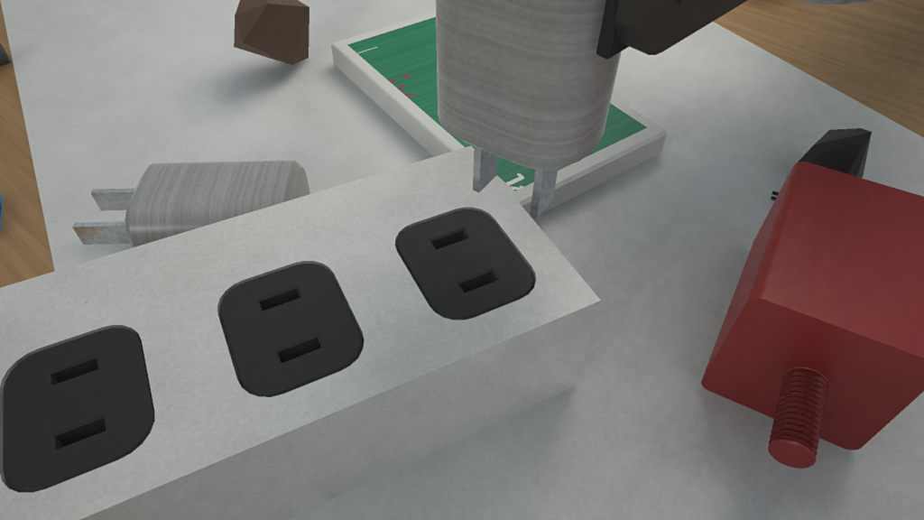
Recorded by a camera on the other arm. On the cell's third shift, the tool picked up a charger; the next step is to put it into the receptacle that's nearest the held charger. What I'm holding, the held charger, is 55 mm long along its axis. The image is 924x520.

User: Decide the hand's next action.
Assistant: Turn the charger 29 degrees clockwise, as seen from its rear end. Shift the charger 8.8 mm left and 6.4 mm to the near side. Then slide it straight in.

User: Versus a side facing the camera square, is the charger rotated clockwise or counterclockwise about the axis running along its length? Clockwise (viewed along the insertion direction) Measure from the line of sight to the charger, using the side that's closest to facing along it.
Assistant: clockwise
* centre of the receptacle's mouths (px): (463, 258)
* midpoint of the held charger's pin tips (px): (512, 196)
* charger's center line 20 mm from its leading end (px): (521, 106)
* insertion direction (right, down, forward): [-0.01, 0.67, 0.74]
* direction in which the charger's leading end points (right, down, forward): [-0.01, 0.68, 0.73]
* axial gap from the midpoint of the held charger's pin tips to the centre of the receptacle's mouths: 11.6 mm
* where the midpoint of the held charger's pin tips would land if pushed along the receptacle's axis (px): (508, 238)
